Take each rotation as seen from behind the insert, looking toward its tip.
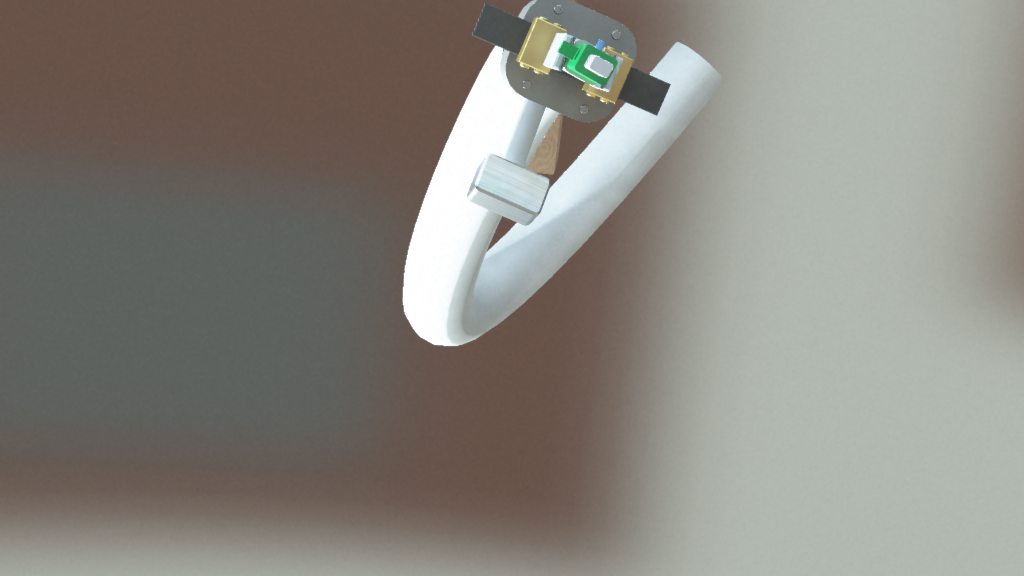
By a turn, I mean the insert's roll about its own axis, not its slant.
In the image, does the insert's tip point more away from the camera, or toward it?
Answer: toward
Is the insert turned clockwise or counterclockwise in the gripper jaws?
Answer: counterclockwise
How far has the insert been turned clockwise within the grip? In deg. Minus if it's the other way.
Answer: -6
